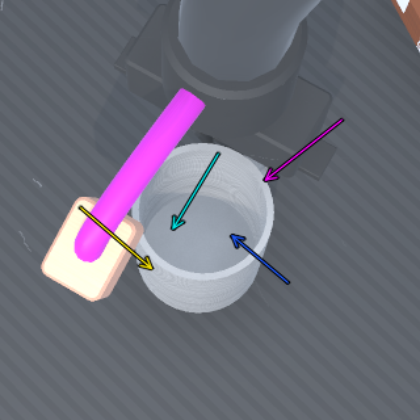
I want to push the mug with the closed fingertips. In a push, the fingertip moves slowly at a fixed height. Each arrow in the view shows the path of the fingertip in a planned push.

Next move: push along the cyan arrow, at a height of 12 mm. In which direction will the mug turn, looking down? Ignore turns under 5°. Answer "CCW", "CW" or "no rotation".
CCW

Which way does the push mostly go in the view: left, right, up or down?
down

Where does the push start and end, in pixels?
From (218, 153) to (173, 228)
